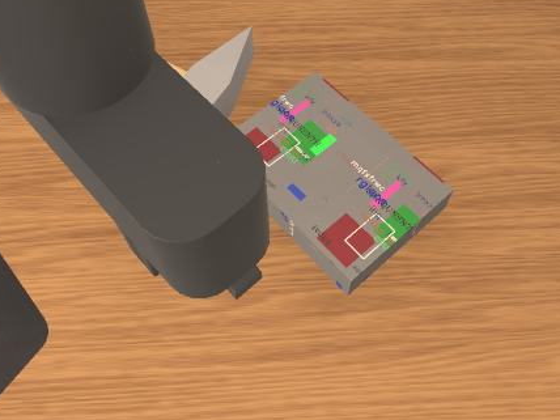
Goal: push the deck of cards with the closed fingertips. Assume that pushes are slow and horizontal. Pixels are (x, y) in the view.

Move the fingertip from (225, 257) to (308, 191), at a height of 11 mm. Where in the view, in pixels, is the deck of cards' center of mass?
(330, 175)

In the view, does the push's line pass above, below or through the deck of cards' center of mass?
Through it

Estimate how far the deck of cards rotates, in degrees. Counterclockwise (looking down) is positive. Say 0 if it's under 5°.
0
